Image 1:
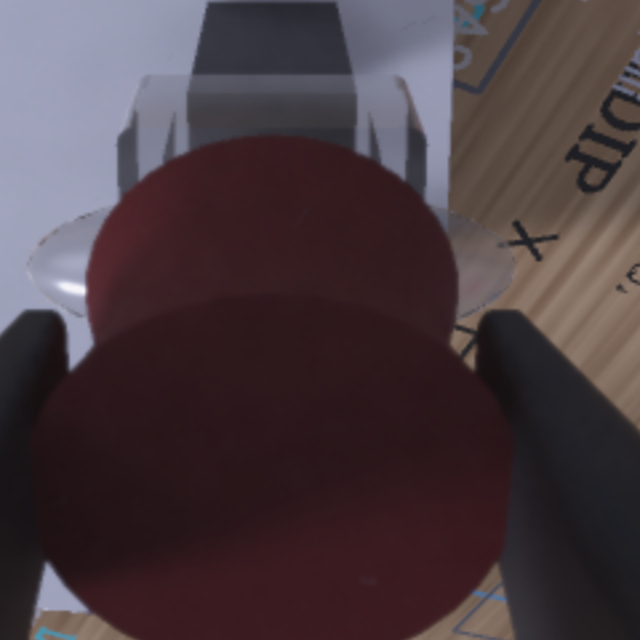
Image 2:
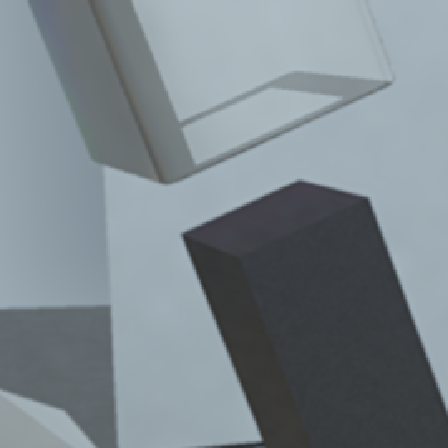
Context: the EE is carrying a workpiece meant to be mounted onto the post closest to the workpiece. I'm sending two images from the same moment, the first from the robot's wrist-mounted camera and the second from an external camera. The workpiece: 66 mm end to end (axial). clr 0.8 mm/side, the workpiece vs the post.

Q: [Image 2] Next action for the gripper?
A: It's lined up and straight, so guide it straight on.
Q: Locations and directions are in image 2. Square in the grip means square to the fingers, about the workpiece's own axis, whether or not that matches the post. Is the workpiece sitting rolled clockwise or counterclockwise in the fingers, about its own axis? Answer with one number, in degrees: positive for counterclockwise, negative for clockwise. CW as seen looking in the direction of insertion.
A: 0.0
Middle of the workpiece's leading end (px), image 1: (272, 174)
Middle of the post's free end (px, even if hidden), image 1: (272, 147)
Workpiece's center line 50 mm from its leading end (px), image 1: (271, 386)
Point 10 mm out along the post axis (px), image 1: (272, 175)
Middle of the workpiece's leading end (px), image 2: (235, 124)
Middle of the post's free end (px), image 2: (270, 216)
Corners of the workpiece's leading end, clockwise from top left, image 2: (89, 162), (294, 69), (402, 80), (166, 188)
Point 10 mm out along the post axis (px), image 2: (233, 119)
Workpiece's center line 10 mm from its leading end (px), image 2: (197, 25)
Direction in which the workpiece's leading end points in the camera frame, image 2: [0.39, 0.88, 0.26]
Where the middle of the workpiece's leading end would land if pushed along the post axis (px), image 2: (270, 216)
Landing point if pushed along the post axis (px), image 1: (272, 147)
